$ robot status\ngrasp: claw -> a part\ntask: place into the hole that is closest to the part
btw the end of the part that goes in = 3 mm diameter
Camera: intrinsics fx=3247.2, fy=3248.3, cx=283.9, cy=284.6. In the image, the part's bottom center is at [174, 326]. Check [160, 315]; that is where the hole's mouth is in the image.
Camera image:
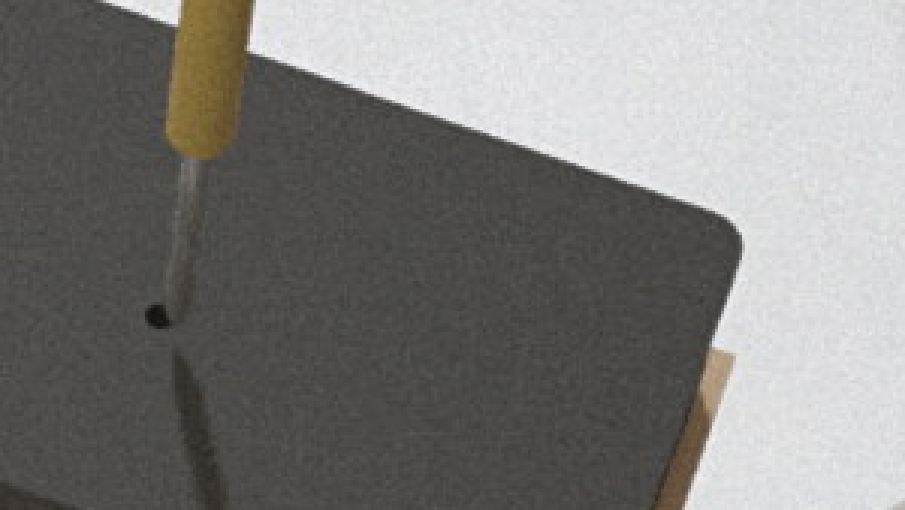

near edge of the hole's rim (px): [159, 328]
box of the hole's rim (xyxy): [145, 302, 175, 329]
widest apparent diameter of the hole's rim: 31 px
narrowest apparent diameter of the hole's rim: 26 px
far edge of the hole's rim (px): [161, 302]
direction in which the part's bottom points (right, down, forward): [-0.10, 0.54, 0.84]
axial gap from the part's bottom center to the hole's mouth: 1.6 mm
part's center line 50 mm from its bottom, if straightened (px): [189, 56]
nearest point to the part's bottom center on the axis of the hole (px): [160, 308]
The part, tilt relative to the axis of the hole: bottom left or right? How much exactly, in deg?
left, 2°
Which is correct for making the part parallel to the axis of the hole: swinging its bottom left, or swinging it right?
right
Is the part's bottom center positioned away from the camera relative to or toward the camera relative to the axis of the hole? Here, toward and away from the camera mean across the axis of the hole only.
toward
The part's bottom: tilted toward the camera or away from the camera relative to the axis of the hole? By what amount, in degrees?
toward, 1°
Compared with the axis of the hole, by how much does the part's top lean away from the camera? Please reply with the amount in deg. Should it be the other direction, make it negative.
+1
